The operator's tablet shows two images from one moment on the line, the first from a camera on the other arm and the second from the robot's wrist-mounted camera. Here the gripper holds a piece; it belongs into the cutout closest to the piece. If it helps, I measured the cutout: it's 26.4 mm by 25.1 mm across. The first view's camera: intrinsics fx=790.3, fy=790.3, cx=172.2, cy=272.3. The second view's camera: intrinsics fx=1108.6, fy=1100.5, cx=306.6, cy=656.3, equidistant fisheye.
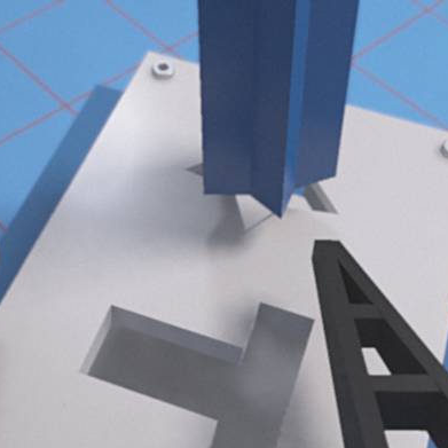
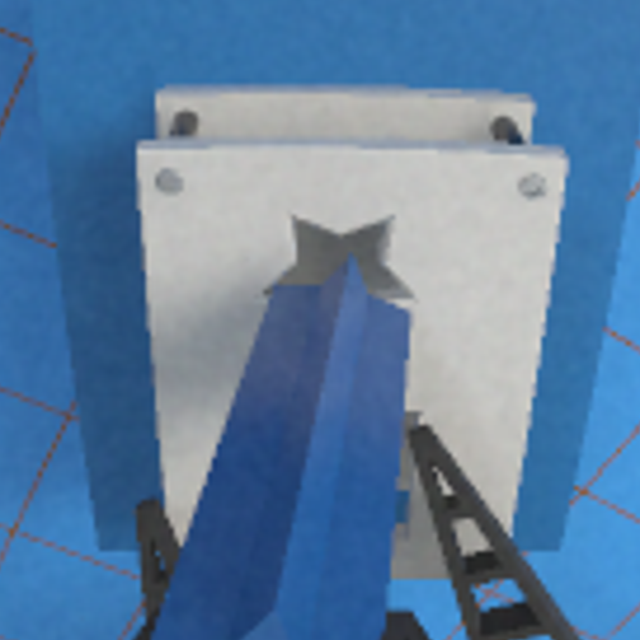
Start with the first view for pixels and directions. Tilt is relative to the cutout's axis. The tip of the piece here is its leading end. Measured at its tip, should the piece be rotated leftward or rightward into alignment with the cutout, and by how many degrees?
Leftward, 6°

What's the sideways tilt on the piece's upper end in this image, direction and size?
Left, 6°

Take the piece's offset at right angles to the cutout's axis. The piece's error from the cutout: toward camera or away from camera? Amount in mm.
Toward camera, 5 mm.

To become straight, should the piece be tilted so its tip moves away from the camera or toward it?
It should be tilted so its tip moves away from the camera.

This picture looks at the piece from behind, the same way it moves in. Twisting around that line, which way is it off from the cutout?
Counterclockwise.

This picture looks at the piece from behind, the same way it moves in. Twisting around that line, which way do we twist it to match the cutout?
Clockwise.
